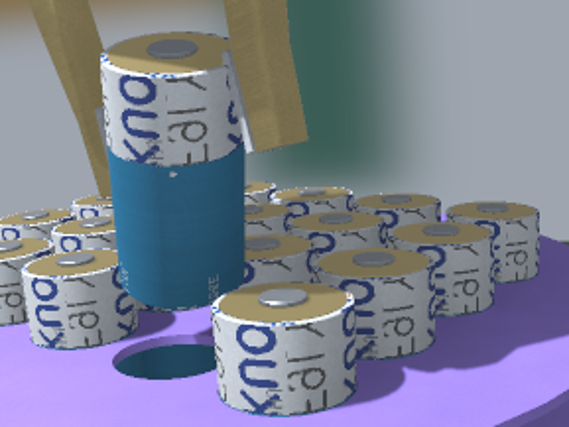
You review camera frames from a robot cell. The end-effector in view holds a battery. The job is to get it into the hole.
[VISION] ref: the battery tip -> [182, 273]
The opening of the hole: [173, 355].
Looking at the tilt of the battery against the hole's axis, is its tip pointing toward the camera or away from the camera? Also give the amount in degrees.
19° away
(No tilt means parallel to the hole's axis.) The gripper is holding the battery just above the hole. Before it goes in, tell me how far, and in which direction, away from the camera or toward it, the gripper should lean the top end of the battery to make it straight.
19 degrees, away from the camera
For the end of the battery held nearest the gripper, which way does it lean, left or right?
right
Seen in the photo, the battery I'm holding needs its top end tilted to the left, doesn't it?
Yes
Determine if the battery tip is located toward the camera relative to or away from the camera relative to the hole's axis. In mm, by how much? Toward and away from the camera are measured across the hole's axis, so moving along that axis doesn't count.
2 mm away
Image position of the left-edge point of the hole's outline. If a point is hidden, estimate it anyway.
[112, 361]
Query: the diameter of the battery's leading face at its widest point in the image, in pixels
124
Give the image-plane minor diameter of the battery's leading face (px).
69
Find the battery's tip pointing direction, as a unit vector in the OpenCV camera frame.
[0.01, 0.81, 0.58]
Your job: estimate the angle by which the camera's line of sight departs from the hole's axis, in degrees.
69
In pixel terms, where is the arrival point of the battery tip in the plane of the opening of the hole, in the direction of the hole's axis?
[189, 351]
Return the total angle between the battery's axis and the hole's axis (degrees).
19
